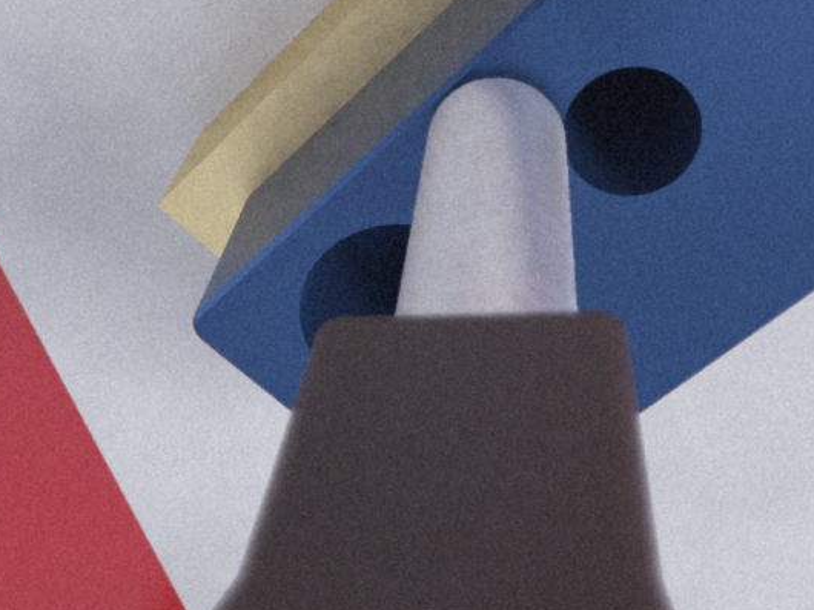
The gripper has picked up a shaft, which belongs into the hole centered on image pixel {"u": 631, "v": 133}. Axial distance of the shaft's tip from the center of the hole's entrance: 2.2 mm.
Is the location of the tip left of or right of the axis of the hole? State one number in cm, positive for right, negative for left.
-1.74
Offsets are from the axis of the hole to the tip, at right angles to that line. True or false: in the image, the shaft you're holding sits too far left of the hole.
True
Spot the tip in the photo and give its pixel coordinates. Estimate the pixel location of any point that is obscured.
x=496, y=143
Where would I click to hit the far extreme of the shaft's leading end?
x=502, y=204
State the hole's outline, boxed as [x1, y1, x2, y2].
[562, 66, 702, 195]
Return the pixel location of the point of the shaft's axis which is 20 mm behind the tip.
x=492, y=213
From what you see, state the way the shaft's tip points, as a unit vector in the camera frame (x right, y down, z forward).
[0.04, -0.52, 0.85]
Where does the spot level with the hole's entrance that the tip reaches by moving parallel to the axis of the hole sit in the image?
x=497, y=136
